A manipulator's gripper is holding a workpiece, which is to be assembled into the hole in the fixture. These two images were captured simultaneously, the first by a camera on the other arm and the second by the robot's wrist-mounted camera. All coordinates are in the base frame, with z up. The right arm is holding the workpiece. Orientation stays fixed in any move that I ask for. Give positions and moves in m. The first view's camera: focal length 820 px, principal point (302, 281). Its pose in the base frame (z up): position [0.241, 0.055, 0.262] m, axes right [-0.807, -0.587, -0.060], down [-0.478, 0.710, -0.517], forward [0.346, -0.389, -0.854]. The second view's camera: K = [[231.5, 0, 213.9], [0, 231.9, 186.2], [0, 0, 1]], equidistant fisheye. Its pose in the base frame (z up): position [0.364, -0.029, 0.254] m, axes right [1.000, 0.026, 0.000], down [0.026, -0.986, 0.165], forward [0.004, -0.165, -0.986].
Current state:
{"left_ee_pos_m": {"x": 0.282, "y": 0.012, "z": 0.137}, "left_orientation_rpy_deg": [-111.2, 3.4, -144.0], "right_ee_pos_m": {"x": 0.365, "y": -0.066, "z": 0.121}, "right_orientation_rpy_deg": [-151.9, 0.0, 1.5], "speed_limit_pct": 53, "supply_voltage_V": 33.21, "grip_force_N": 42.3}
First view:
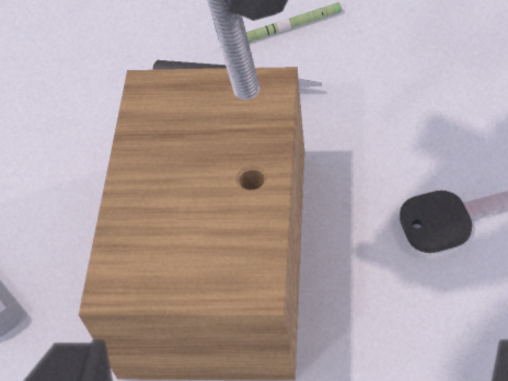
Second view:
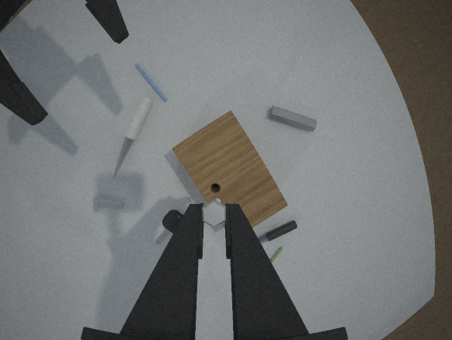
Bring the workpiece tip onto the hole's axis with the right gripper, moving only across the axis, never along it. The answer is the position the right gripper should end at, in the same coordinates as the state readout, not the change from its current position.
{"x": 0.365, "y": -0.061, "z": 0.121}
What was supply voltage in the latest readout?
33.21 V
